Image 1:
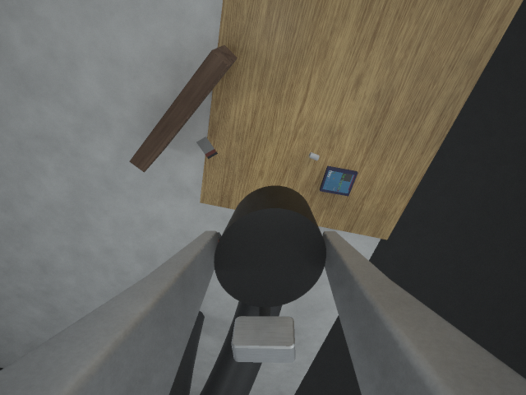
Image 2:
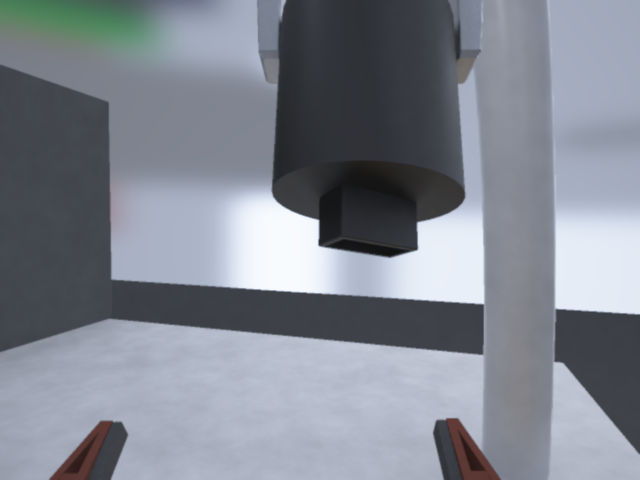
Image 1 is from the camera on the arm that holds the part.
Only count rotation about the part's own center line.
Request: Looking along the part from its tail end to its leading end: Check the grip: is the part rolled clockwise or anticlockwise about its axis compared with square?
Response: Anticlockwise
